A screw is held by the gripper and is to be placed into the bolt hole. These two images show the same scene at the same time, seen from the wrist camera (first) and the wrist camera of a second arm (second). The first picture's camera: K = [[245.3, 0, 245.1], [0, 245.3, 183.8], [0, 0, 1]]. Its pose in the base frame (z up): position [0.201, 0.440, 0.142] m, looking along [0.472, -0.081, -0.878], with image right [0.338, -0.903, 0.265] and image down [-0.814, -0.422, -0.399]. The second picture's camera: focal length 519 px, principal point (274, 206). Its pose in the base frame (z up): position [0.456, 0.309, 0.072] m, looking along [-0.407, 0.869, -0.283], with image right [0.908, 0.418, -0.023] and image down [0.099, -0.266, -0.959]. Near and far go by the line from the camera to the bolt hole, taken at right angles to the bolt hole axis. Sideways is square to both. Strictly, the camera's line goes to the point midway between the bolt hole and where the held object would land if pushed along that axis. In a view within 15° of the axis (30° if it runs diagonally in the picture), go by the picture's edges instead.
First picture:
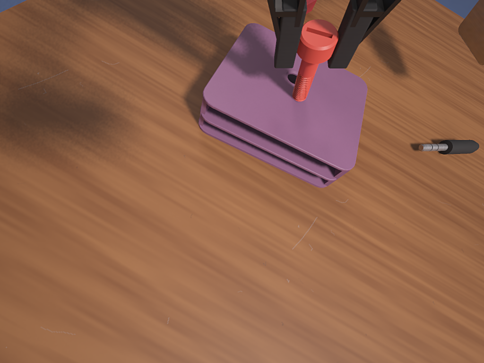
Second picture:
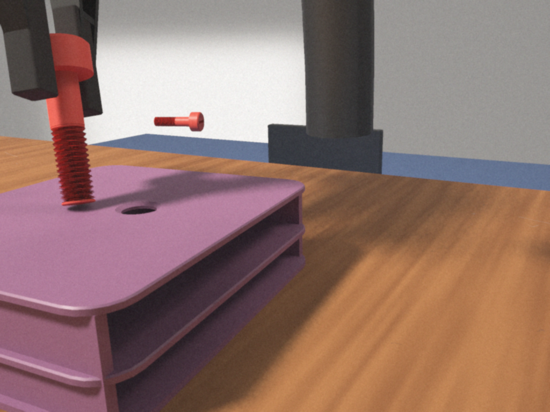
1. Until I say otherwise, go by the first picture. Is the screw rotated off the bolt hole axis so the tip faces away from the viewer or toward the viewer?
away

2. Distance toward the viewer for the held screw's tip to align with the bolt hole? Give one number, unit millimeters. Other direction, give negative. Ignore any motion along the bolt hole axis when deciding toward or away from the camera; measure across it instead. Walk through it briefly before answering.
The first picture: tip at (299, 95), bolt hole at (294, 77)
The second picture: tip at (78, 203), bolt hole at (138, 207)
Let g be the gap along the axis, d the offset away from the first picture's camera, and s the offset to the right in the first picture
s ≈ 9.0 mm
In the first picture it looks -7.9 mm out along the axis: 0.81 g + 0.59 d - 0.02 s = -7.9
In the second picture it looks 2.9 mm out along the axis: 0.96 g - 0.2 d - 0.18 s = 2.9
Solving: g = 1.5 mm, d = -15.2 mm
Answer: -15.2

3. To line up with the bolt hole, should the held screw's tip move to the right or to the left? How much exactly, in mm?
9.0 mm left

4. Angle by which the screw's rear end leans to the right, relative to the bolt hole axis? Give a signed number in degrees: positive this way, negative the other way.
-10
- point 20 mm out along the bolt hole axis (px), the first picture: (308, 53)
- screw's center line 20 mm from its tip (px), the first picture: (306, 74)
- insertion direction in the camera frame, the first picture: [-0.27, 0.40, 0.88]
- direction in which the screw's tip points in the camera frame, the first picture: [0.01, 0.28, 0.96]
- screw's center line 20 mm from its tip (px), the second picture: (69, 137)
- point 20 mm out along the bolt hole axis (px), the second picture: (132, 140)
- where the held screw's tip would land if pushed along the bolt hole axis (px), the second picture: (79, 208)
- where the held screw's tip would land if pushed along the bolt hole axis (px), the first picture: (298, 97)
